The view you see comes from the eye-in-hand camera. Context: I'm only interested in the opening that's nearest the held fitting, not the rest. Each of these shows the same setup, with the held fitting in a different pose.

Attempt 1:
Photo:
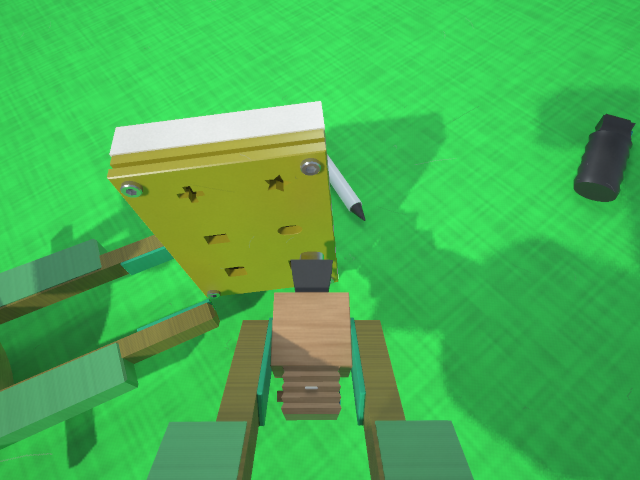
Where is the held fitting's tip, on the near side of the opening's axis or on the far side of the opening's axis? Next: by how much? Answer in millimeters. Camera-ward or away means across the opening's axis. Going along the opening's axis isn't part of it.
far side, 1 mm

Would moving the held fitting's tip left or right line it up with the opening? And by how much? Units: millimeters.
left, 8 mm

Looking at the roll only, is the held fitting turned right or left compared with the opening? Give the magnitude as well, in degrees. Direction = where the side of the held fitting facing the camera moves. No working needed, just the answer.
right, 5 degrees

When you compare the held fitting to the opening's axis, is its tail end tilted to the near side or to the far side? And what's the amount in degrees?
far side, 1 degree

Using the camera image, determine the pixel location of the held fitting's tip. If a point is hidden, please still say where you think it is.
(311, 255)

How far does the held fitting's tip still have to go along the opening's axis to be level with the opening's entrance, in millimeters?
12 mm

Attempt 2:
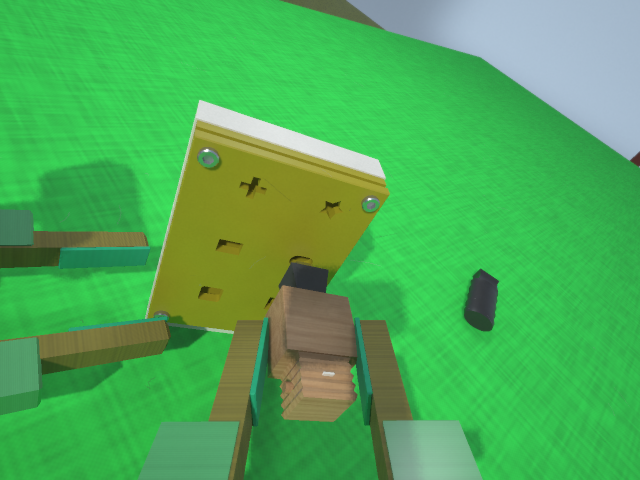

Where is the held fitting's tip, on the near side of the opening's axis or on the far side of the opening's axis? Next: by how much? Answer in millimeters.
0 mm

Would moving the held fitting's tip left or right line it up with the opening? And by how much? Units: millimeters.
0 mm

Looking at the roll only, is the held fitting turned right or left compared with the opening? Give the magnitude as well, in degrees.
0 degrees

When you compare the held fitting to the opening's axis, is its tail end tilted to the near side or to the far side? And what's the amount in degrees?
0 degrees

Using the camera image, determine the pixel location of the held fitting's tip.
(301, 267)

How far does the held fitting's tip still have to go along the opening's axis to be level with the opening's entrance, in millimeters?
3 mm

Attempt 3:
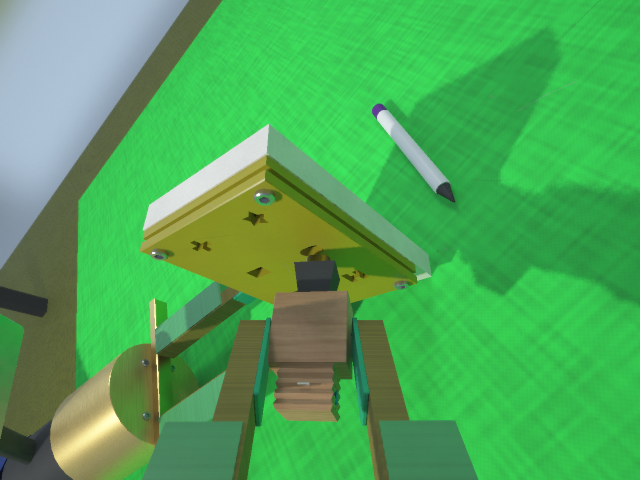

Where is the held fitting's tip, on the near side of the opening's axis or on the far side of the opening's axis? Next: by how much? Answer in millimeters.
far side, 3 mm

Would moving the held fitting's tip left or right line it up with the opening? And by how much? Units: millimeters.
left, 3 mm

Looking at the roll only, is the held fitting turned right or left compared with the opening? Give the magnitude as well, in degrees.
right, 29 degrees

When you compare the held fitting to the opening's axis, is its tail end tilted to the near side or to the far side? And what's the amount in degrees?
near side, 5 degrees

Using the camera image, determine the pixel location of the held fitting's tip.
(318, 258)

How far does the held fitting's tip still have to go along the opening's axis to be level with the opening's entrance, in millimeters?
2 mm

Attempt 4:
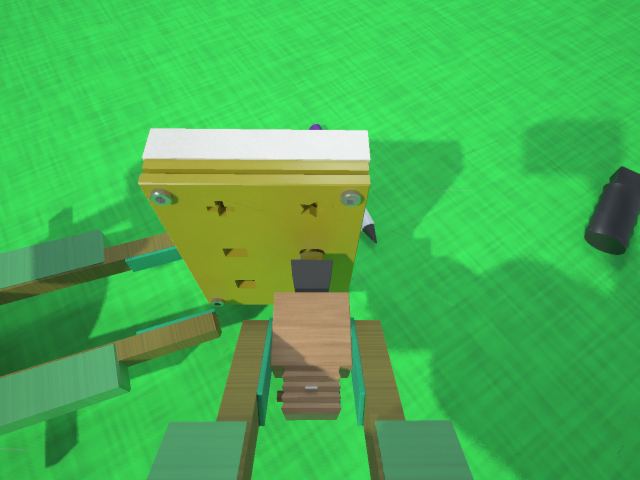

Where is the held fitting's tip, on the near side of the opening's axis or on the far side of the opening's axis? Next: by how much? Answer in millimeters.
0 mm

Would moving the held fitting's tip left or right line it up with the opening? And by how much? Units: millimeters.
0 mm

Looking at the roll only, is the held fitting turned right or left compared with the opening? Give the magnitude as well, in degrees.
0 degrees

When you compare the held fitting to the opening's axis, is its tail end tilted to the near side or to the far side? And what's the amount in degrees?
0 degrees

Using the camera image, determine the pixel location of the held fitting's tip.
(311, 255)

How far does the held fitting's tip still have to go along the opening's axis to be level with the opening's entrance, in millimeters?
1 mm

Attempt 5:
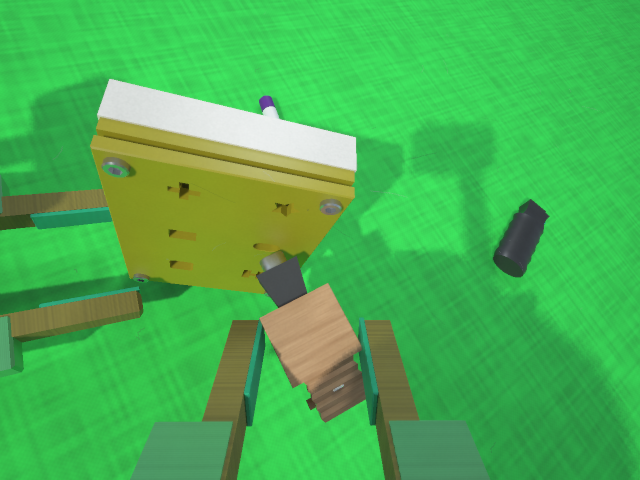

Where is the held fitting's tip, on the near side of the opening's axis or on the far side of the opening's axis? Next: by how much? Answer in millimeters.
far side, 1 mm

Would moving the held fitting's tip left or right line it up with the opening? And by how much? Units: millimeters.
left, 2 mm

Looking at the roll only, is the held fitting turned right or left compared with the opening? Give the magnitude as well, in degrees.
left, 17 degrees

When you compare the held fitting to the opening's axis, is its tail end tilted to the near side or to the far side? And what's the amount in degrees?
far side, 6 degrees

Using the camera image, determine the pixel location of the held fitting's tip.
(270, 256)

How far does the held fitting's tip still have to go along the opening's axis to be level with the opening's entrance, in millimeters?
3 mm

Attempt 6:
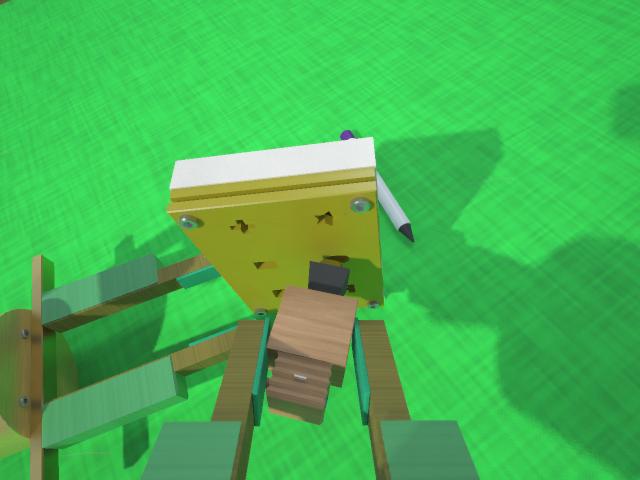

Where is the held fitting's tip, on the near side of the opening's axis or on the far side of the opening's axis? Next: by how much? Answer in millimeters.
near side, 1 mm

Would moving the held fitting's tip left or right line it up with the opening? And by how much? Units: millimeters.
right, 2 mm

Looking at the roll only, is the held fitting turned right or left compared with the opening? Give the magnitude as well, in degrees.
right, 10 degrees

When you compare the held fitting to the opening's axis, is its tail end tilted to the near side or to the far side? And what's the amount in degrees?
near side, 11 degrees

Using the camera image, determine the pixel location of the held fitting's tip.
(331, 264)

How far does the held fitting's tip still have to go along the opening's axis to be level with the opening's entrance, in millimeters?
2 mm
